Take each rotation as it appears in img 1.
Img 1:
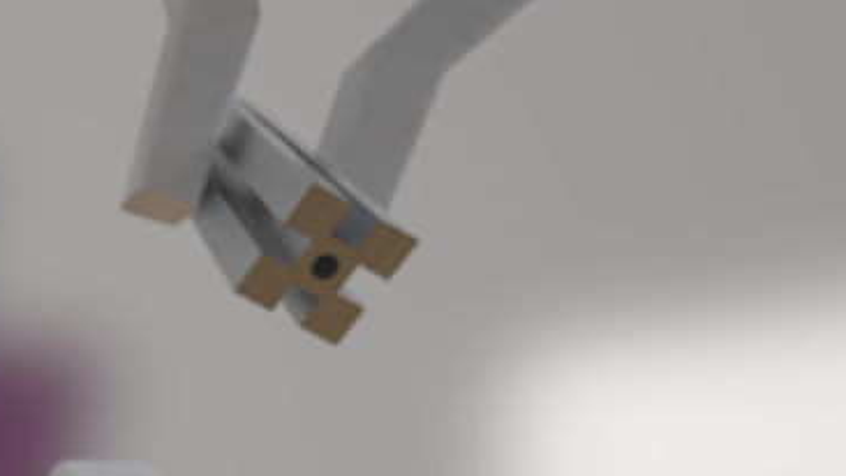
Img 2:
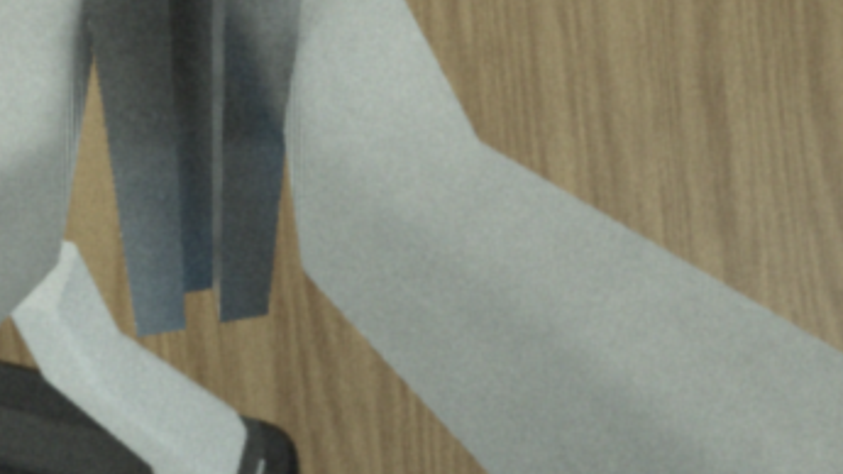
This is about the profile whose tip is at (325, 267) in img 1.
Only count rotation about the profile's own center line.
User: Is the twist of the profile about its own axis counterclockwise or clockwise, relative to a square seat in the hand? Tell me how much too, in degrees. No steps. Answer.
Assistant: clockwise, 11°
